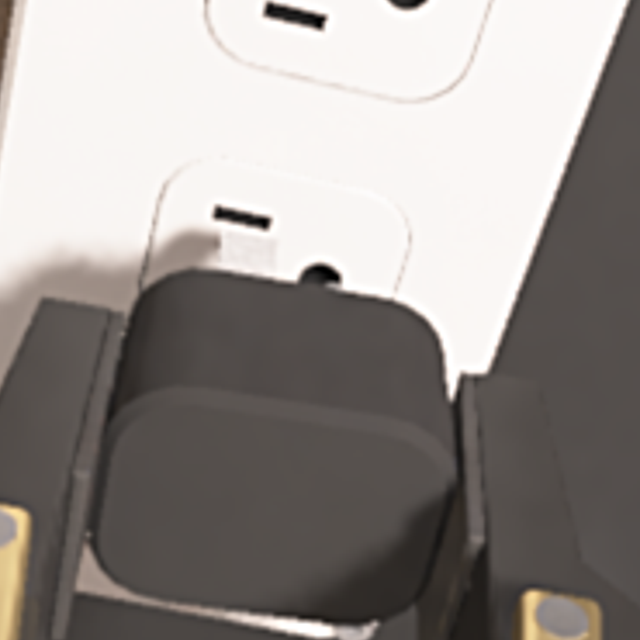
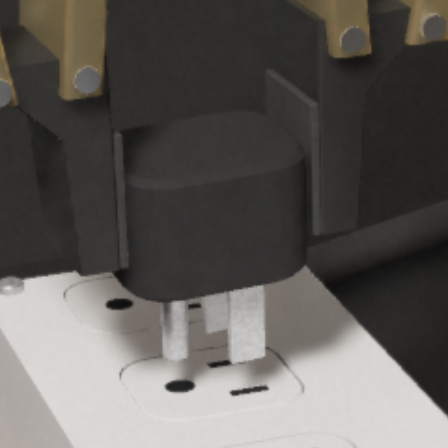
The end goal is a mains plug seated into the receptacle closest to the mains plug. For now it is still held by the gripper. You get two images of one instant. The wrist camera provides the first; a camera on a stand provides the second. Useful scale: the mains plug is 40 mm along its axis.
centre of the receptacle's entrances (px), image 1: (272, 270)
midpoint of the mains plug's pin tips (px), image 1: (284, 291)
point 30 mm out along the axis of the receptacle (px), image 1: (254, 434)
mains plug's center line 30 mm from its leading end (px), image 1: (274, 455)
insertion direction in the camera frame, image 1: [0.01, -0.53, 0.85]
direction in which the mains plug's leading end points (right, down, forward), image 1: [-0.02, -0.49, 0.87]
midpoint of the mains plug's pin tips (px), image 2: (207, 350)
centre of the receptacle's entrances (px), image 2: (211, 381)
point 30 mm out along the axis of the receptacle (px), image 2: (205, 227)
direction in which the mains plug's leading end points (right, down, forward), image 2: [0.03, 0.89, 0.45]
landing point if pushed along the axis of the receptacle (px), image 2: (208, 387)
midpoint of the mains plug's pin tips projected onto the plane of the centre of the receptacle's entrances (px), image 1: (287, 255)
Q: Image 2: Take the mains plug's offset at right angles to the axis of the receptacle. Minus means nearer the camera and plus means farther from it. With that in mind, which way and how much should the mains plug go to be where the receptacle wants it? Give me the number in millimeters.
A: +2.9 mm
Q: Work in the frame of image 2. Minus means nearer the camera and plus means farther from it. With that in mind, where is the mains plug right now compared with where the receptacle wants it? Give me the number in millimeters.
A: -2.9 mm
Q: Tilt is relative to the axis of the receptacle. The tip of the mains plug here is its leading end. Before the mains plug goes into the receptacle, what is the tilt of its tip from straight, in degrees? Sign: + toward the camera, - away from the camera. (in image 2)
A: -3°
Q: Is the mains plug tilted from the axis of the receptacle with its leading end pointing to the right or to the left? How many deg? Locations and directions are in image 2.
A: 0°
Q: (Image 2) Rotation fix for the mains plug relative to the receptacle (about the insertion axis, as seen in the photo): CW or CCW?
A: CW
